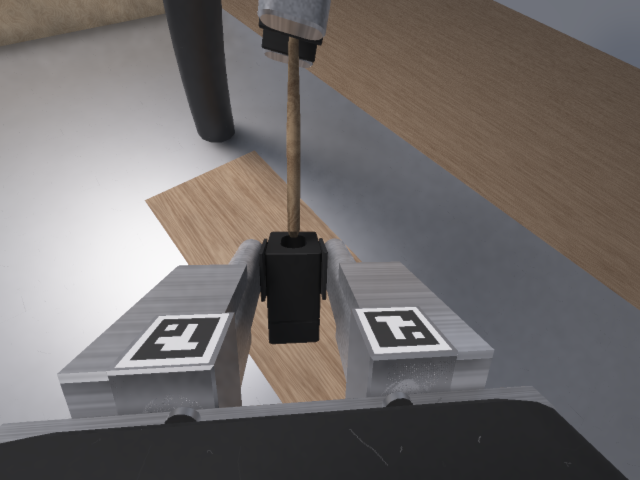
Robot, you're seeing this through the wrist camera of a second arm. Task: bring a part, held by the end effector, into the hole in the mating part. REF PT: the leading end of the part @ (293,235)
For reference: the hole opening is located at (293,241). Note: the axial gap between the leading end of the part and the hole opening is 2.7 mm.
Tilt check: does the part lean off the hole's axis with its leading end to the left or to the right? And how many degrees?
left, 0.3 degrees
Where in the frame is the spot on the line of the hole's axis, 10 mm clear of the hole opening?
(293,222)
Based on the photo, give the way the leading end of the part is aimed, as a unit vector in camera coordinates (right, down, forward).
[-0.03, 0.95, 0.33]
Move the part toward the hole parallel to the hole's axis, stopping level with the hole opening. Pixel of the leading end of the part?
(293,239)
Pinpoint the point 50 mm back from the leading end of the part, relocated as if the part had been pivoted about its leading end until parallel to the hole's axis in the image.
(292,130)
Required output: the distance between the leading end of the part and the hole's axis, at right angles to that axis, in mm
1.8 mm
